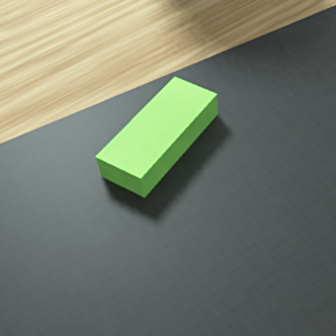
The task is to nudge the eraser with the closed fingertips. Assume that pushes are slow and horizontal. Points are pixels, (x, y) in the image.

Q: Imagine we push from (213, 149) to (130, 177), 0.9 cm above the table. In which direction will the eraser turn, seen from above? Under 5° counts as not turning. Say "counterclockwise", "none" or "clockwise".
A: clockwise
